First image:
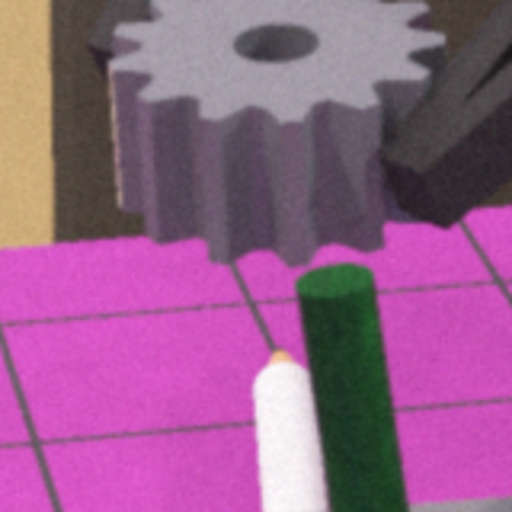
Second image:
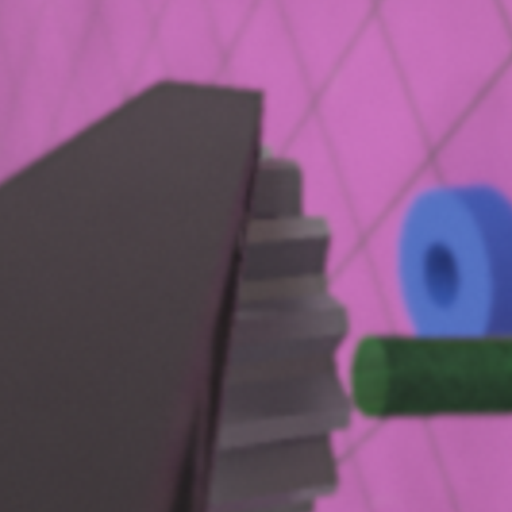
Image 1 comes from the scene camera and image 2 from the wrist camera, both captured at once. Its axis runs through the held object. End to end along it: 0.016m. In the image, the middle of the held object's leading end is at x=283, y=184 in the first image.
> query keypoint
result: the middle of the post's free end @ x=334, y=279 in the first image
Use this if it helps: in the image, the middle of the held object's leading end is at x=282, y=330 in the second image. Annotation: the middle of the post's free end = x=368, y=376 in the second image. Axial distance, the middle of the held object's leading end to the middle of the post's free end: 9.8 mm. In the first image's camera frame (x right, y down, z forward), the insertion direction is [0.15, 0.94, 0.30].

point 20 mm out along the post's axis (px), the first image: x=306, y=96
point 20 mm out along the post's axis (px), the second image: x=165, y=378
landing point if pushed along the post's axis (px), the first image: x=297, y=272
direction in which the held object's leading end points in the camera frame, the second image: [0.91, -0.09, 0.39]
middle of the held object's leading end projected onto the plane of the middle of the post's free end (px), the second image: x=378, y=331
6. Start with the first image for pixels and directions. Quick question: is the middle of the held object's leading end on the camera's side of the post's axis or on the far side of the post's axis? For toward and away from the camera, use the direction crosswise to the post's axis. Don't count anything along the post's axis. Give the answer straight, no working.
far side
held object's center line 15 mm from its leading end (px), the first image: x=276, y=52
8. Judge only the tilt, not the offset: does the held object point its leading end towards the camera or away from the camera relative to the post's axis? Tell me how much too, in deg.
away, 6.9°
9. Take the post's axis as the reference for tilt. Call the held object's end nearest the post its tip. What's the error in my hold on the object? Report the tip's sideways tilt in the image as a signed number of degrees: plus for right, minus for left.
-5.3°
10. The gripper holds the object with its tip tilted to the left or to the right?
The tip is tilted to the left.
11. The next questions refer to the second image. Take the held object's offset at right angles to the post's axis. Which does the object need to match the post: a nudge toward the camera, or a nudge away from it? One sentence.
It needs a nudge away from the camera.
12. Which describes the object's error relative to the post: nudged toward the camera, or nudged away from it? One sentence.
It's nudged toward the camera.
